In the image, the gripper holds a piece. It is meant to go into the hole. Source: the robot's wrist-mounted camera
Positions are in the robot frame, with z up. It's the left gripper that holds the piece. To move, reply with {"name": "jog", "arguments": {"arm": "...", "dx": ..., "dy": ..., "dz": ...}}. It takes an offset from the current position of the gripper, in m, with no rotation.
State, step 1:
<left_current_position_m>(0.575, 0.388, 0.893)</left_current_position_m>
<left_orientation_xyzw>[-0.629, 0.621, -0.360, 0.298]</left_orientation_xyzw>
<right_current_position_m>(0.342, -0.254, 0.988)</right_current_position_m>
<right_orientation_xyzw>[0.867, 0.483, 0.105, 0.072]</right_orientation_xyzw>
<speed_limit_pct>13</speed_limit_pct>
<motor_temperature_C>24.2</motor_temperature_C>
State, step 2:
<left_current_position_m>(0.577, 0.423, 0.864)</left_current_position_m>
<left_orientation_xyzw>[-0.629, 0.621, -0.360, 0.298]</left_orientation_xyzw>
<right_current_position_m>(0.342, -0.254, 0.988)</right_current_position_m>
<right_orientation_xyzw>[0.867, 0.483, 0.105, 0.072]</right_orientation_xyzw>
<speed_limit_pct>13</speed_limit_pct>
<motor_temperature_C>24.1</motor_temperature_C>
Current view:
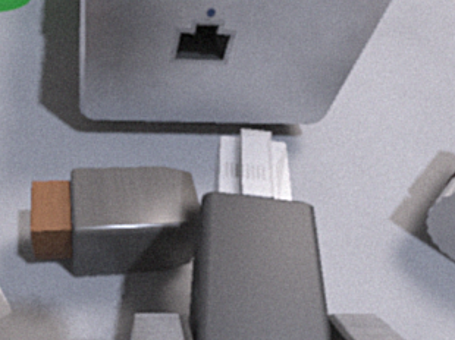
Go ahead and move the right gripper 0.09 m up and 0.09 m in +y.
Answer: {"name": "jog", "arguments": {"arm": "right", "dx": 0.000, "dy": 0.090, "dz": 0.090}}
